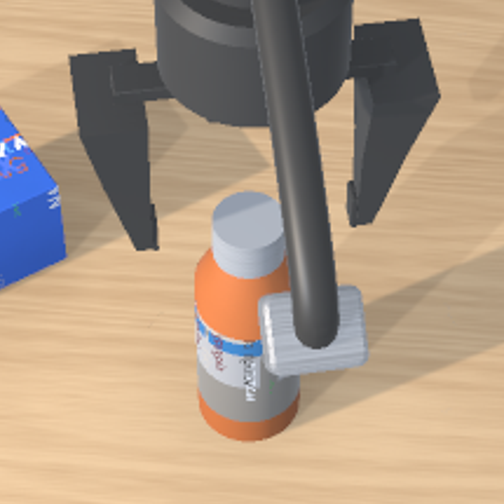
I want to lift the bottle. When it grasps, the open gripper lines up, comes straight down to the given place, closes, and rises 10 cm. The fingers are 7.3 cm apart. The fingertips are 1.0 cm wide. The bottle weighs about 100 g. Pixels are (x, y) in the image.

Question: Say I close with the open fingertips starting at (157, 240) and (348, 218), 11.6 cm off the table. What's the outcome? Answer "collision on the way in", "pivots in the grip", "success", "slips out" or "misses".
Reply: success
